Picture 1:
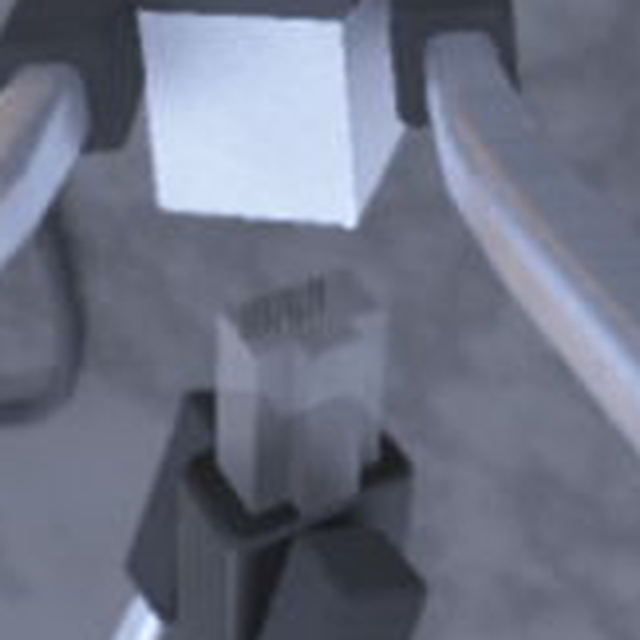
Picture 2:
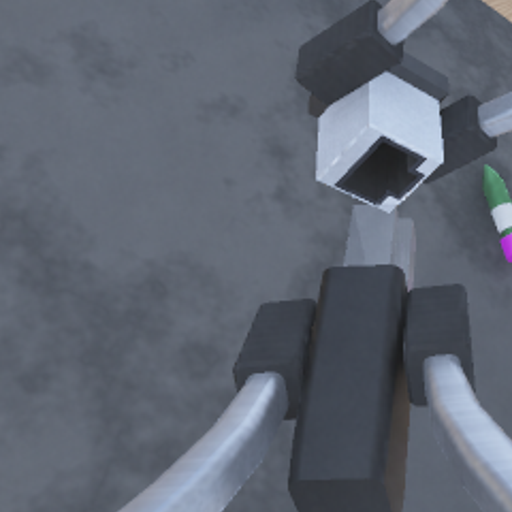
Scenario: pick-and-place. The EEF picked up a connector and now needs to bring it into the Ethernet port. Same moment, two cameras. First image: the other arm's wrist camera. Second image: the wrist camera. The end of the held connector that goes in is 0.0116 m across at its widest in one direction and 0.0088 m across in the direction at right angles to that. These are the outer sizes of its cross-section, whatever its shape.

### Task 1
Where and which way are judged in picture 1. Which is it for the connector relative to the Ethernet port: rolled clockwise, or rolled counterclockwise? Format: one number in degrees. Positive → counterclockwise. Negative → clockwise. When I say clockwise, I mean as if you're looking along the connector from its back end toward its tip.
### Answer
43
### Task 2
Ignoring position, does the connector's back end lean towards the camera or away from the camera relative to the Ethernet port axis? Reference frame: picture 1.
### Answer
Away
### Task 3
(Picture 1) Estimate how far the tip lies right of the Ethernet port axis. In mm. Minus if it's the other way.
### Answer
-0.1
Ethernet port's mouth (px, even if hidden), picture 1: (292, 163)
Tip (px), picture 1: (303, 308)
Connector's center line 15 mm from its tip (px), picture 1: (297, 463)
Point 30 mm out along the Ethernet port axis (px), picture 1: (321, 488)
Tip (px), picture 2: (379, 230)
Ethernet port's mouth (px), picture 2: (379, 172)
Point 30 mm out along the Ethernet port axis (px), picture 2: (382, 319)
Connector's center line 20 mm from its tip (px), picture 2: (367, 330)
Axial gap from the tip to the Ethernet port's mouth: 12.9 mm
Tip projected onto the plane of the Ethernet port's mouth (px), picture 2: (378, 171)
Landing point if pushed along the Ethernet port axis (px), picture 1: (290, 162)
